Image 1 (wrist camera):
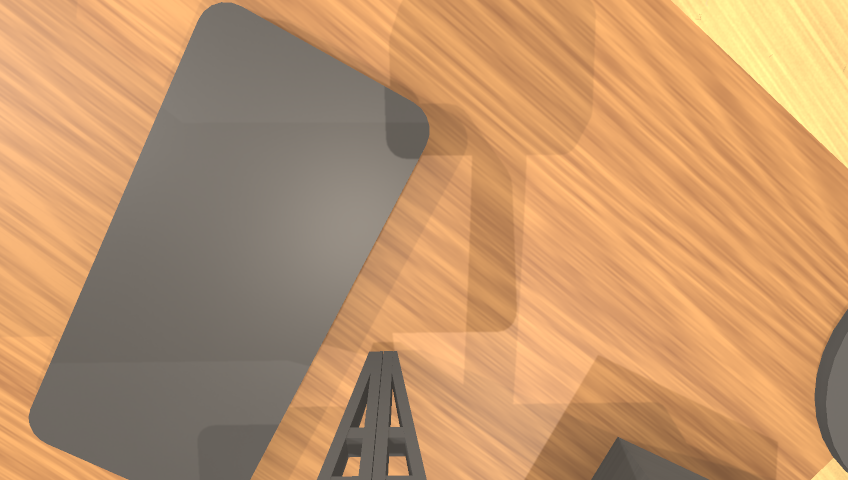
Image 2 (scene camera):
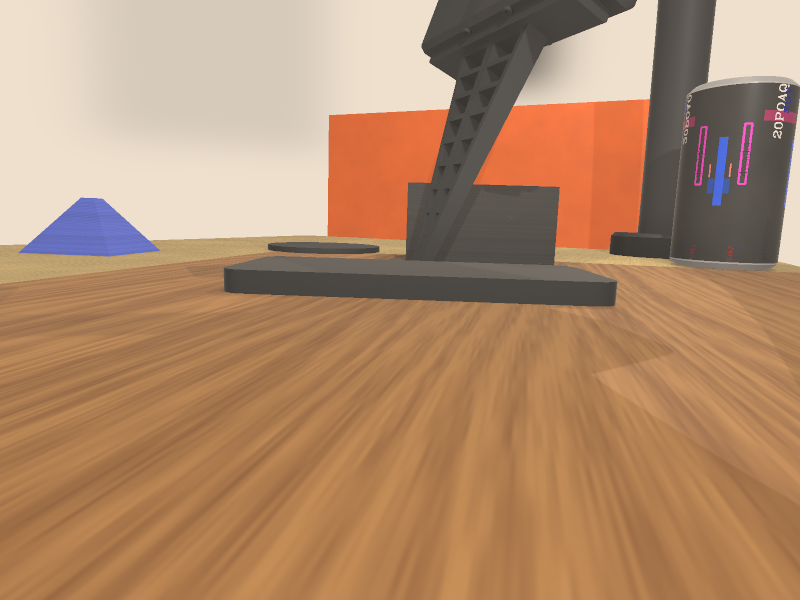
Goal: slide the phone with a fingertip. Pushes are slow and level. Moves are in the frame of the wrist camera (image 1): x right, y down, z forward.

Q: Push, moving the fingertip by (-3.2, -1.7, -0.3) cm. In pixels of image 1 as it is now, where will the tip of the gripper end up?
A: (272, 303)

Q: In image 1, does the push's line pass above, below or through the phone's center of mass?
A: Through it

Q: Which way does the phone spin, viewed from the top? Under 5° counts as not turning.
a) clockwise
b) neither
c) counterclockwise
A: b
